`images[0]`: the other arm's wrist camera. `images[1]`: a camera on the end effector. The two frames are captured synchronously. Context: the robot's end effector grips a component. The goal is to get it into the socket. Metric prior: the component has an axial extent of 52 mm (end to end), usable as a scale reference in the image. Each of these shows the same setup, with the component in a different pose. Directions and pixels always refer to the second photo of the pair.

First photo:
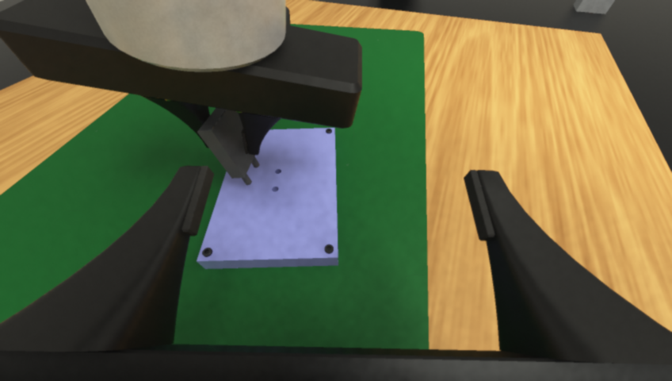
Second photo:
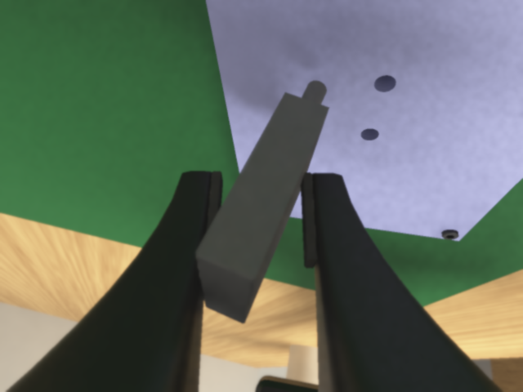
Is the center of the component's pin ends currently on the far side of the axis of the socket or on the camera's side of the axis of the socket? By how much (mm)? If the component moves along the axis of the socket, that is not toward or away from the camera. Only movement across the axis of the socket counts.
2.7 mm to the camera's side

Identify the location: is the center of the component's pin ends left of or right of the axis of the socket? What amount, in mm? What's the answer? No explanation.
17.1 mm left

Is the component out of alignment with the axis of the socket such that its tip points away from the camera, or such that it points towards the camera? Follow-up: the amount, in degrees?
4° away

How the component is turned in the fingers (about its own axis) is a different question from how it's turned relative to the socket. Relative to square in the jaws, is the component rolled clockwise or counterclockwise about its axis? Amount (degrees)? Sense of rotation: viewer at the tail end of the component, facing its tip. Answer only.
5° clockwise

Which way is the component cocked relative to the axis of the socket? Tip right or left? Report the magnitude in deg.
10° right
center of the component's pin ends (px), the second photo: [309, 115]
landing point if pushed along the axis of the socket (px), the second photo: [312, 101]

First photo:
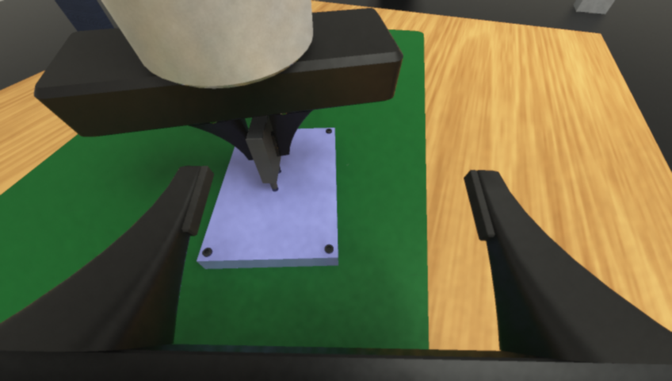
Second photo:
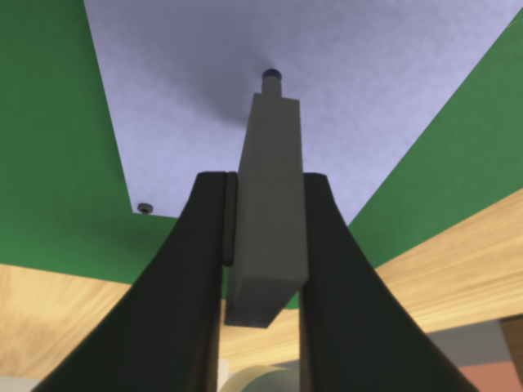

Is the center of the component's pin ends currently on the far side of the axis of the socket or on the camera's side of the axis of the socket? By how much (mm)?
0.0 mm

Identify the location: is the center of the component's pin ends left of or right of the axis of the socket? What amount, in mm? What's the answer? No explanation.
0.0 mm

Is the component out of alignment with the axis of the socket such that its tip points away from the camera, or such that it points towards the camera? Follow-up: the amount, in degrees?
0°

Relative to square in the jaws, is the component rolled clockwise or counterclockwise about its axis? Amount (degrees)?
10° clockwise

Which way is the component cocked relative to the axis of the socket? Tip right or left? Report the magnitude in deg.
0°
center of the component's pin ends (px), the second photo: [264, 111]
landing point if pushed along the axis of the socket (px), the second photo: [264, 105]

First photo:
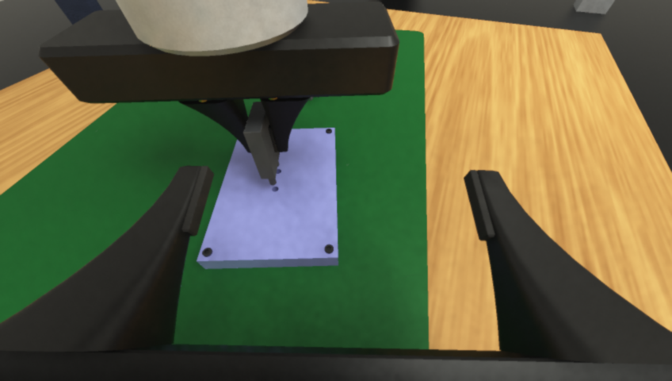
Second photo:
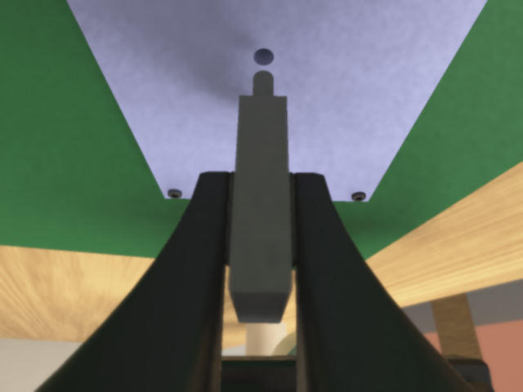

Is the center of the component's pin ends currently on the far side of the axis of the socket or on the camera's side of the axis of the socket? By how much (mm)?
0.0 mm

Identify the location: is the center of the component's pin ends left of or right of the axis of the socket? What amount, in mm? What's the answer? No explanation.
0.0 mm

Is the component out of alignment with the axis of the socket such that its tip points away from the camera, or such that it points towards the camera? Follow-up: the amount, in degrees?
0°

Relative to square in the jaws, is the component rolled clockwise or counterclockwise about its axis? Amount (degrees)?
0°

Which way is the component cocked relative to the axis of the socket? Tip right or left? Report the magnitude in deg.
0°
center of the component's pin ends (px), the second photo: [262, 104]
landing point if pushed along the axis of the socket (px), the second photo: [263, 85]
